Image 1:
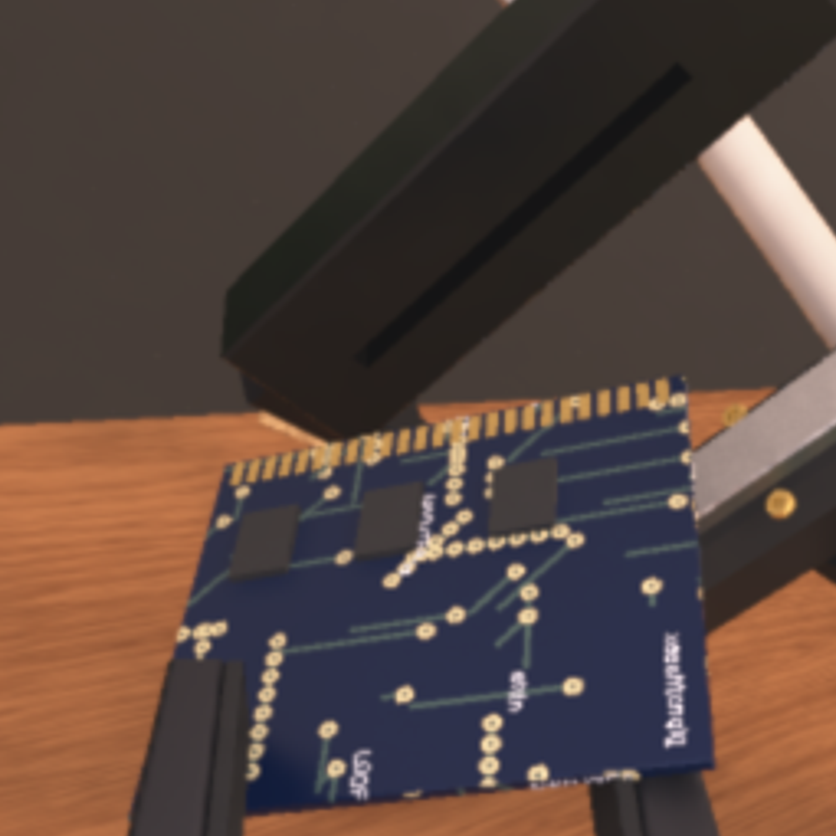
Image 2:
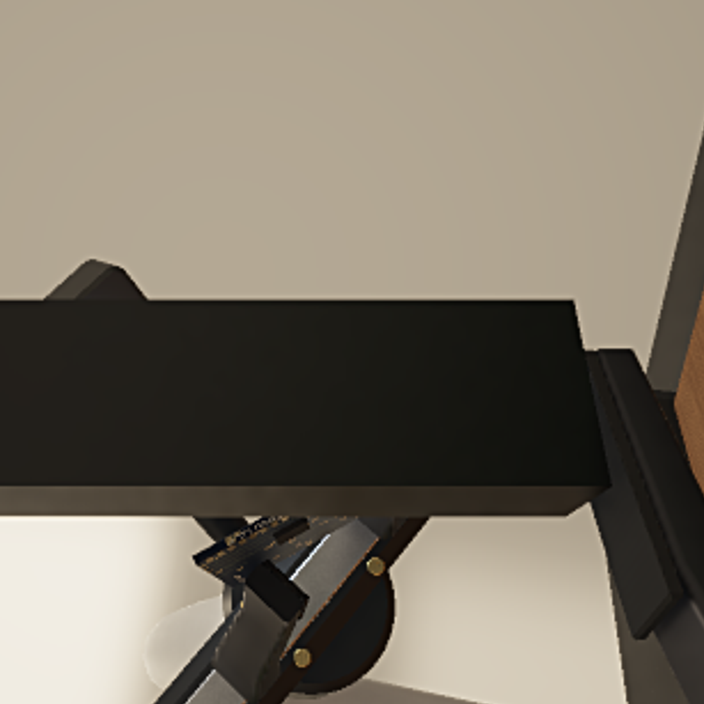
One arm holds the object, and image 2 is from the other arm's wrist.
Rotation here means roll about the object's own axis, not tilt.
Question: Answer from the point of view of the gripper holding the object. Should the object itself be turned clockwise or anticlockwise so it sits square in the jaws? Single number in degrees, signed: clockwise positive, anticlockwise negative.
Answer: +21
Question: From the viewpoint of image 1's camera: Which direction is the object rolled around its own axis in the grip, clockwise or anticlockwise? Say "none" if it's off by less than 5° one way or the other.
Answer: Anticlockwise
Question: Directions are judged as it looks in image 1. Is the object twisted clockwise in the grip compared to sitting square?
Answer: No
